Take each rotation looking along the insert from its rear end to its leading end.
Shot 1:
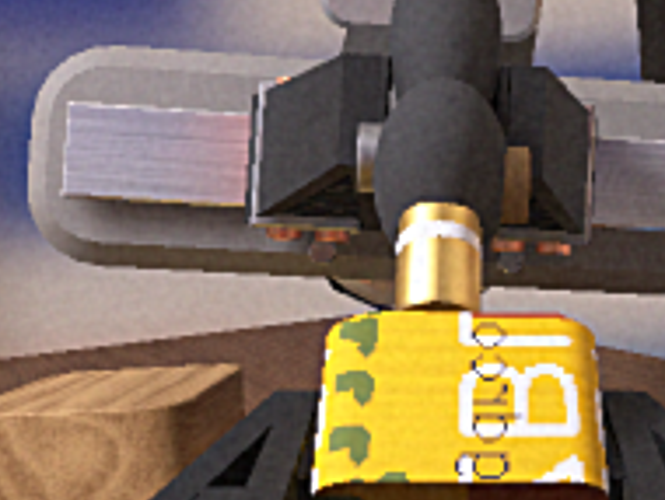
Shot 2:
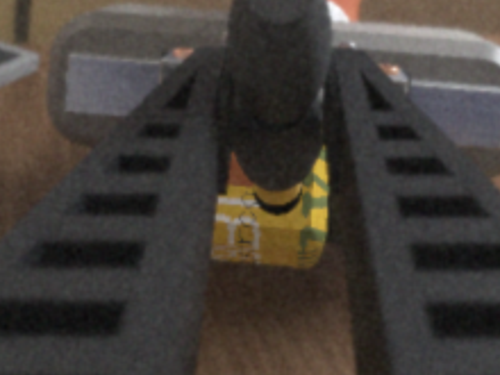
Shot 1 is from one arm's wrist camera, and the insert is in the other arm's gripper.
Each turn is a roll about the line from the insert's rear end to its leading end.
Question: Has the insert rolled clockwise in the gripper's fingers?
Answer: Yes
